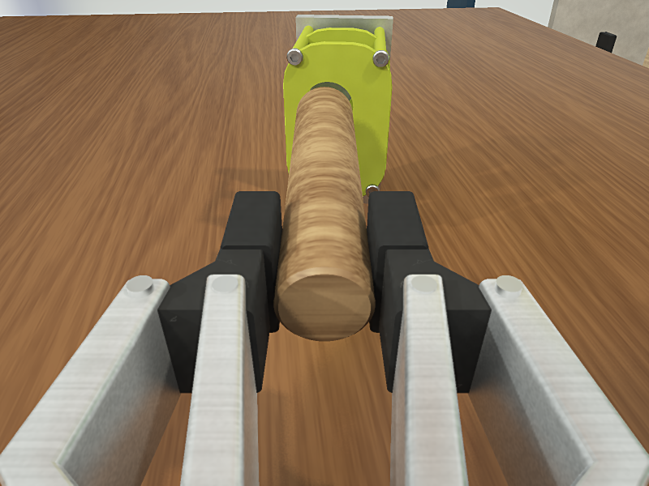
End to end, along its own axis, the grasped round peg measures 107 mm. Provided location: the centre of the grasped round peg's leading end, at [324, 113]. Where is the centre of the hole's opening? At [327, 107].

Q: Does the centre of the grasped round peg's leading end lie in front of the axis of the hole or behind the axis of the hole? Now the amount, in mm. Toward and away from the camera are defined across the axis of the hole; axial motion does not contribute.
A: In front, 5.9 mm
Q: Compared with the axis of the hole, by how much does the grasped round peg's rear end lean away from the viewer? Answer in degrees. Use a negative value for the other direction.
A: 1
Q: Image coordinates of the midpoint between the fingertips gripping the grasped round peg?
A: [324, 235]
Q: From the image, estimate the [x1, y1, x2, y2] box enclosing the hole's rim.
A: [303, 82, 352, 131]
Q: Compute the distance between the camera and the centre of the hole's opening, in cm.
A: 22.1 cm
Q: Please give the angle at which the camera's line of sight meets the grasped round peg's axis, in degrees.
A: 22°
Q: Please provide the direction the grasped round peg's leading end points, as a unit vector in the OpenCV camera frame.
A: [0.00, -0.59, 0.81]
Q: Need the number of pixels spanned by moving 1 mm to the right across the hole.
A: 2.3
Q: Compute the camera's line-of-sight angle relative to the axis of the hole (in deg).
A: 19°
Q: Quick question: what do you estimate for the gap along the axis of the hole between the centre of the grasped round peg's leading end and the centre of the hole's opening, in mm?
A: 24.7 mm
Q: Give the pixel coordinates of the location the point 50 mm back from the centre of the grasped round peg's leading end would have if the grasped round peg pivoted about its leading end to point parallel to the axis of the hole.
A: [310, 171]
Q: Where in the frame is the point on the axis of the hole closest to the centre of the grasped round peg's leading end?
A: [323, 128]
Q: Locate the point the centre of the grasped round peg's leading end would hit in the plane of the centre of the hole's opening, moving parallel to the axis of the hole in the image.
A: [329, 93]
